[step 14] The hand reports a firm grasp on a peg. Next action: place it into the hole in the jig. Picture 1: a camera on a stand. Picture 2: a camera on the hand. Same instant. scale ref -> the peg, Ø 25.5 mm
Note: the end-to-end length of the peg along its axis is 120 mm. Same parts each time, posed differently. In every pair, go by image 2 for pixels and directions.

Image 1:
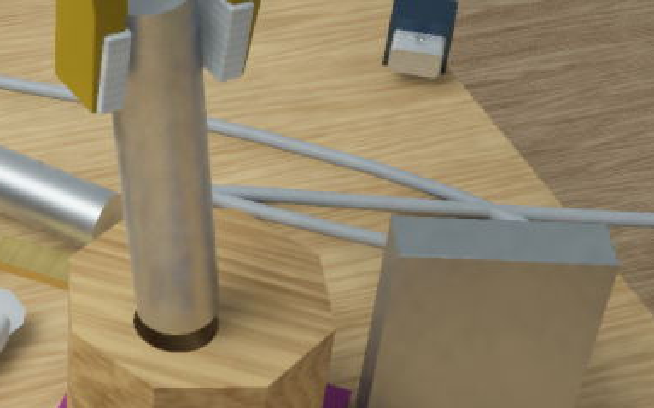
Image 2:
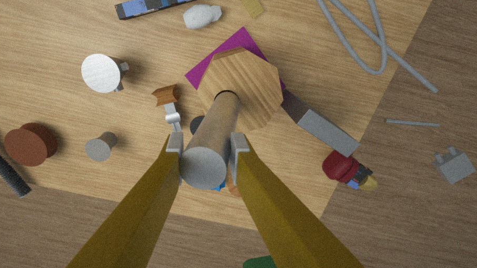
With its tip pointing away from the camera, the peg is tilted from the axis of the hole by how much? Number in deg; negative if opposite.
1
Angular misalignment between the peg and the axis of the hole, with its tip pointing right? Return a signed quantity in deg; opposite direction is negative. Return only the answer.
8
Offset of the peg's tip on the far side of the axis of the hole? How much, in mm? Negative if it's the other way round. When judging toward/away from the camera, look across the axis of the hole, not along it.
0
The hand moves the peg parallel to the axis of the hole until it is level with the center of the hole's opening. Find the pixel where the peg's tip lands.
[226, 102]
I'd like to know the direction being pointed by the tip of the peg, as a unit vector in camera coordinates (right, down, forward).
[0.17, -0.35, 0.92]

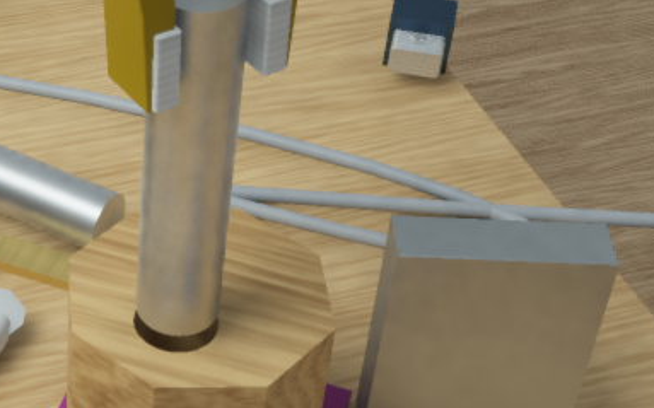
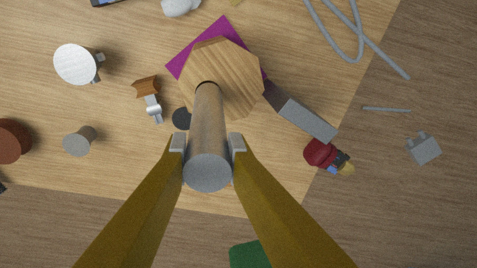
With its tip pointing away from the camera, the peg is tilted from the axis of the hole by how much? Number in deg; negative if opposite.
-3
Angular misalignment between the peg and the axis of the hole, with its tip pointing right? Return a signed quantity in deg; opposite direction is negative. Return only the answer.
2
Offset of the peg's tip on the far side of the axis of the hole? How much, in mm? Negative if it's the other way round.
0
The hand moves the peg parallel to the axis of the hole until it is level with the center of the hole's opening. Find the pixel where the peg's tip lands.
[208, 93]
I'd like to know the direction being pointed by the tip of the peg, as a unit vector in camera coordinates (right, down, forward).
[0.00, -0.44, 0.90]

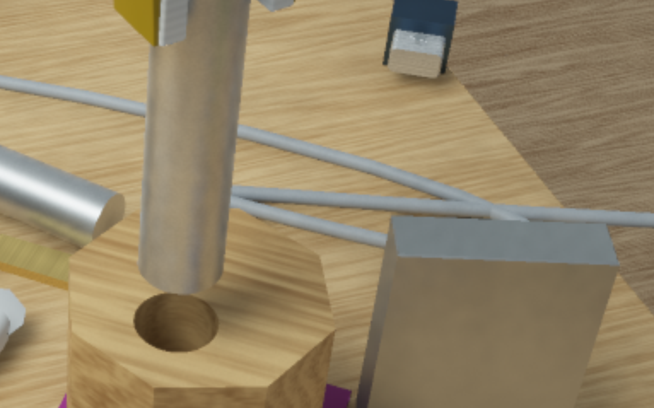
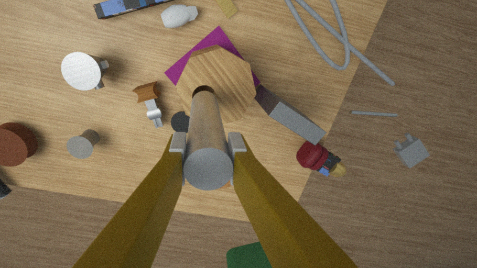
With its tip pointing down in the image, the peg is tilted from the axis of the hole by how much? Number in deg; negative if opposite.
0
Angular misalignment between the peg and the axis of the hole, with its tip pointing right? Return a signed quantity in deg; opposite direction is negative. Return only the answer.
0
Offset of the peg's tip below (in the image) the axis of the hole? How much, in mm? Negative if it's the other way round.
0
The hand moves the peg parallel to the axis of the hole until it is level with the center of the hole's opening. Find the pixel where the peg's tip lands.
[204, 97]
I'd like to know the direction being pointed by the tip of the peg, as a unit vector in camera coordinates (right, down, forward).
[-0.04, -0.36, 0.93]

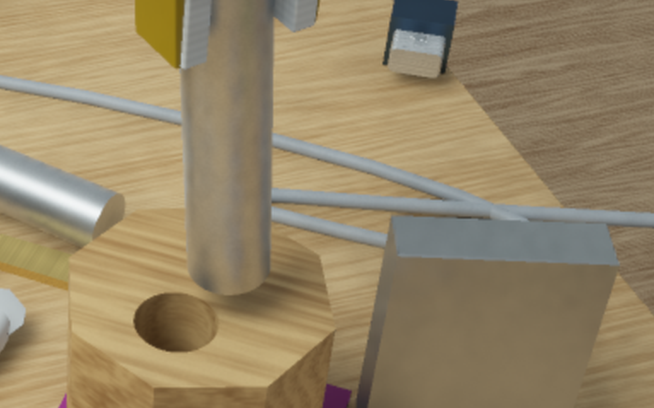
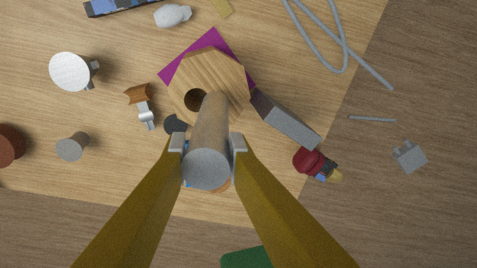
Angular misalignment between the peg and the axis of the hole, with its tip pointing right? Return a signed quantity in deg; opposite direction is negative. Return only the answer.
6
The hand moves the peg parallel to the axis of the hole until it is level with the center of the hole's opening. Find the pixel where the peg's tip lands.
[214, 99]
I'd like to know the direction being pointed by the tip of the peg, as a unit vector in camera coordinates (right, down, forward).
[0.06, -0.36, 0.93]
